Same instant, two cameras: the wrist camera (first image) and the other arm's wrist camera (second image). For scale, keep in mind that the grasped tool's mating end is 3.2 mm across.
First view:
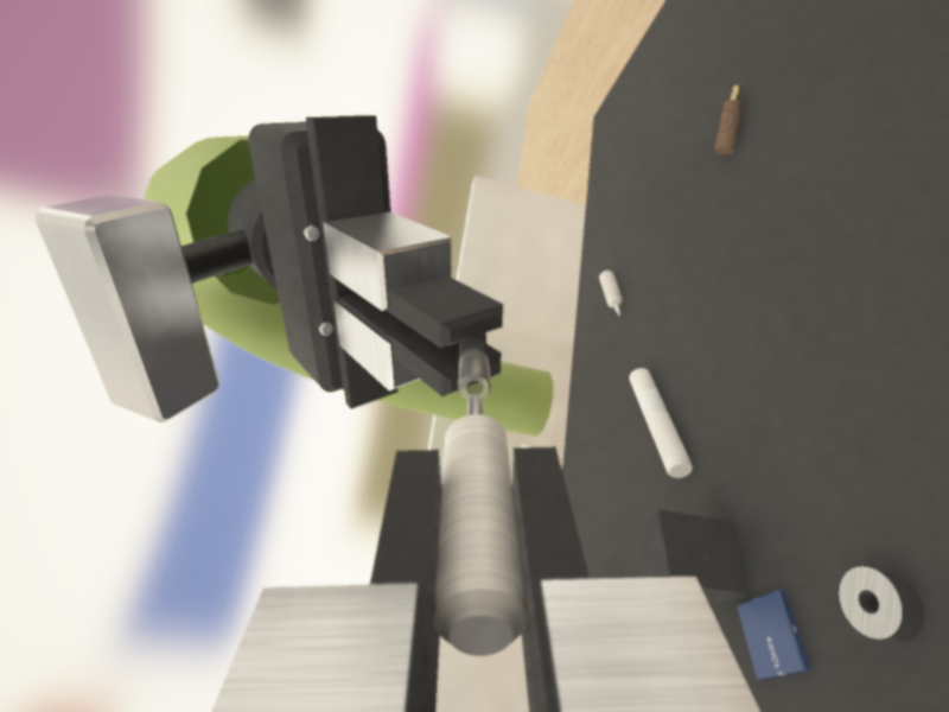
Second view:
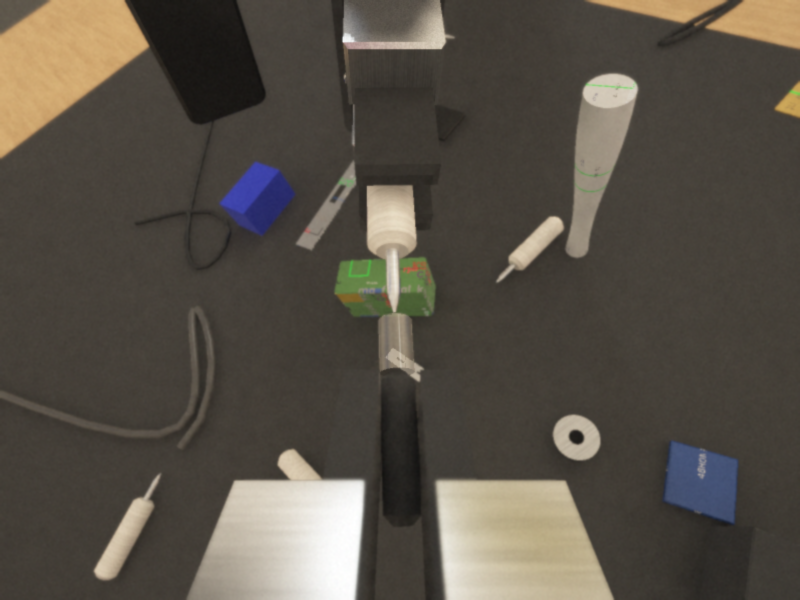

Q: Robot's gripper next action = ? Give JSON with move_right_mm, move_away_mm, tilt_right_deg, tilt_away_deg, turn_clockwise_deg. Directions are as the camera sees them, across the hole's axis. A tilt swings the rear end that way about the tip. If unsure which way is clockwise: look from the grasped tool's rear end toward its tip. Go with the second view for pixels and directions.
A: {"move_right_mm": 0.0, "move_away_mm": 0.0, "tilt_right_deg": 0, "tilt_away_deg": 0, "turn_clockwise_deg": 0}
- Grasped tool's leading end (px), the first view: (474, 391)
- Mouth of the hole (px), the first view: (474, 388)
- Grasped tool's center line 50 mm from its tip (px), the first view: (479, 589)
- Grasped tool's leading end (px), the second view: (394, 312)
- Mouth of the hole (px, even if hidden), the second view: (394, 318)
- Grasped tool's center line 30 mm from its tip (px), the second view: (390, 203)
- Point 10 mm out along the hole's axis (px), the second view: (393, 278)
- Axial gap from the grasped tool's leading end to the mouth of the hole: 1.5 mm
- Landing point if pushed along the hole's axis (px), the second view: (394, 318)
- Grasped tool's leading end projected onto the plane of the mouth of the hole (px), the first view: (474, 388)
